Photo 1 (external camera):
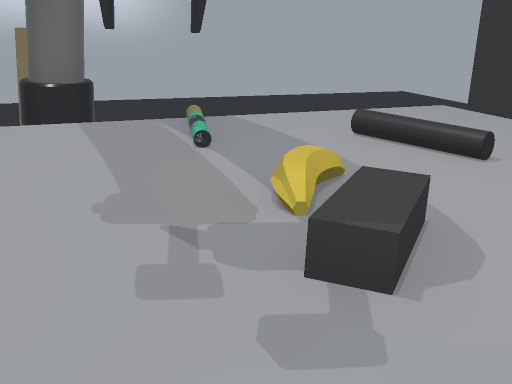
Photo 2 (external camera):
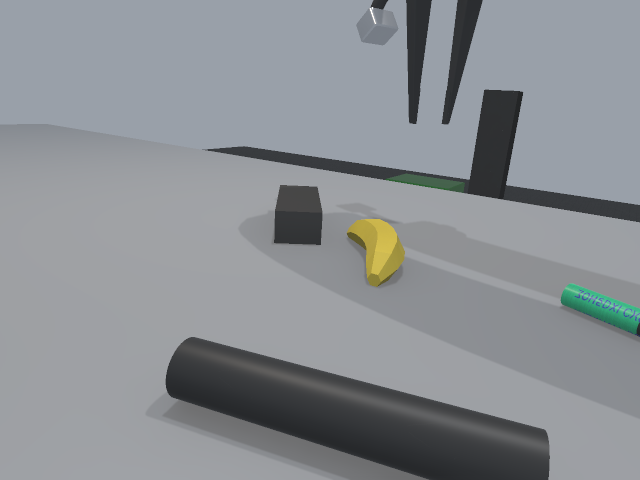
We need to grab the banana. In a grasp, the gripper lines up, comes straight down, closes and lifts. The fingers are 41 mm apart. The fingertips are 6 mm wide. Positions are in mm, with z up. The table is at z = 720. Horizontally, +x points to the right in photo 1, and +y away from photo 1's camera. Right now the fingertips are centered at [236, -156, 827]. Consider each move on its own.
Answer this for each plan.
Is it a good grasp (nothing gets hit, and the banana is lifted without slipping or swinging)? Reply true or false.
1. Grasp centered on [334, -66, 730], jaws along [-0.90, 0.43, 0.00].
true
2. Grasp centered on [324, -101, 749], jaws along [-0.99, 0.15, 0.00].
false
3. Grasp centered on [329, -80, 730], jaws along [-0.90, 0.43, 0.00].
true
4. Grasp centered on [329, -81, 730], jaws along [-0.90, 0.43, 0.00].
true
